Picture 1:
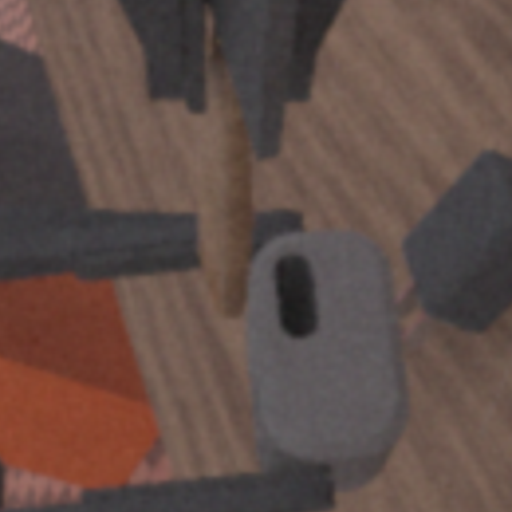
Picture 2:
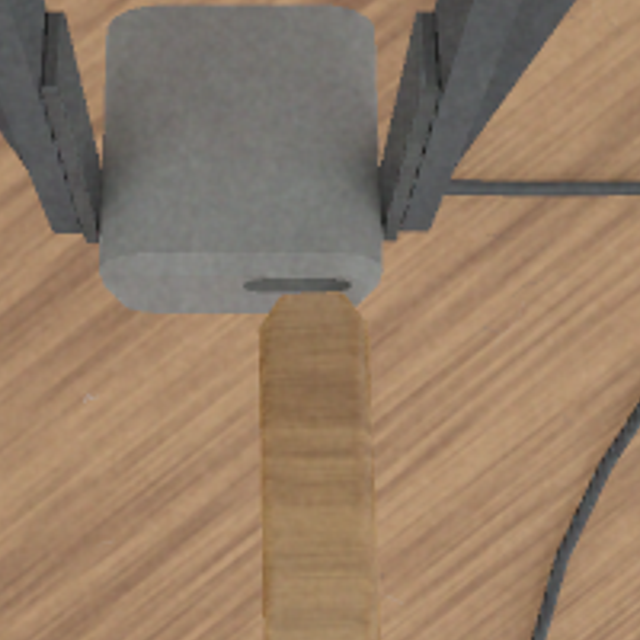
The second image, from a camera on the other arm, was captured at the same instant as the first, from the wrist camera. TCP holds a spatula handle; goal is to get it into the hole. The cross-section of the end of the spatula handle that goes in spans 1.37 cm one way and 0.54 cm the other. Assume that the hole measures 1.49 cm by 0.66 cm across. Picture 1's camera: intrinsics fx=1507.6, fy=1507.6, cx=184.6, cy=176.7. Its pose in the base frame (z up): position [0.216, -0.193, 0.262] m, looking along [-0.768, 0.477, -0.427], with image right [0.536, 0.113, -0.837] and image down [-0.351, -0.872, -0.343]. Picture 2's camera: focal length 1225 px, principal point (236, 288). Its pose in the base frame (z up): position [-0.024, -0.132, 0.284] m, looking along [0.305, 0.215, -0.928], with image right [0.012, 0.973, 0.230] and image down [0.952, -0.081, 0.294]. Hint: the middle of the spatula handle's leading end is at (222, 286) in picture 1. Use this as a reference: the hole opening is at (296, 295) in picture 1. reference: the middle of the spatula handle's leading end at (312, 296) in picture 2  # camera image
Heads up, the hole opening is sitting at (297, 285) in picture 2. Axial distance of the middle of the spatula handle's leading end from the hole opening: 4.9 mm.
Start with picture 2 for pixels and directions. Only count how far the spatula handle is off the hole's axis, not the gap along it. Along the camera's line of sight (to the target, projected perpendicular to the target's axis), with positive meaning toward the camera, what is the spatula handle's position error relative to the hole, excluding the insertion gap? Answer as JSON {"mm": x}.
{"mm": 12.1}
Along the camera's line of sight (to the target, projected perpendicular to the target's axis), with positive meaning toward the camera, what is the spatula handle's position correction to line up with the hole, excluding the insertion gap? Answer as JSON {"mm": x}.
{"mm": -12.1}
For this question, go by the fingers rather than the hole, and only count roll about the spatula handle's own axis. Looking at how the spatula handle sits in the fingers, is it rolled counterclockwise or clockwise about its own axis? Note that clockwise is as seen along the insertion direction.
counterclockwise
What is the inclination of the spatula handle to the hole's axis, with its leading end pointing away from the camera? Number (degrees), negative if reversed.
0
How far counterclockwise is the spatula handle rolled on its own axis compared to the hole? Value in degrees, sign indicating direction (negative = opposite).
11
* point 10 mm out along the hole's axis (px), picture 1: (299, 277)
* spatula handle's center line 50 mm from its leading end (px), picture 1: (225, 173)
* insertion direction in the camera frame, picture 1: [0.02, 0.36, 0.93]
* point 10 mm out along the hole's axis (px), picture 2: (298, 357)
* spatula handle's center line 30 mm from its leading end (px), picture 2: (319, 540)
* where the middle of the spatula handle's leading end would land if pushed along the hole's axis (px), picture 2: (311, 259)
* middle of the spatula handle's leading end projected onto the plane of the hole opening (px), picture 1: (222, 294)
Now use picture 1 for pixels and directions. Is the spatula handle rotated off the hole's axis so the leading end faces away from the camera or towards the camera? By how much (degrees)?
towards, 1°
